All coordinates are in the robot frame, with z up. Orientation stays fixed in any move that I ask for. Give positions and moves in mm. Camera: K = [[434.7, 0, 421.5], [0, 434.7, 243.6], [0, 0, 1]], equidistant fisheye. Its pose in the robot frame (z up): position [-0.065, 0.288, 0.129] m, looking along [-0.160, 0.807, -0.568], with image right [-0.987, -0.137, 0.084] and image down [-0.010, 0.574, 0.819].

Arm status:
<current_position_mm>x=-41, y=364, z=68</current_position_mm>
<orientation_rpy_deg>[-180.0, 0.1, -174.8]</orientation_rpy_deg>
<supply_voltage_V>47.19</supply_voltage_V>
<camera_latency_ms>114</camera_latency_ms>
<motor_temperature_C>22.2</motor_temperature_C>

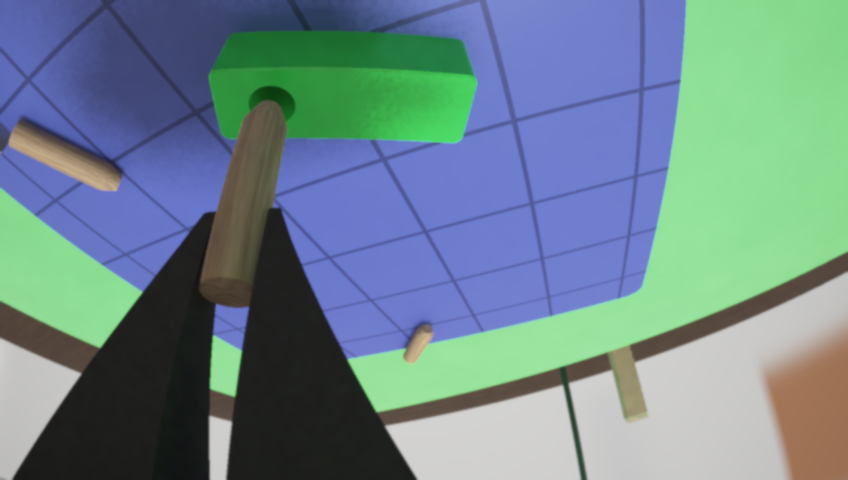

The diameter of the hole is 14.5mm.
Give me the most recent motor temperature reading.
22.2 C
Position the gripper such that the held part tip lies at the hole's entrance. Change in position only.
x=1, y=5, z=-9
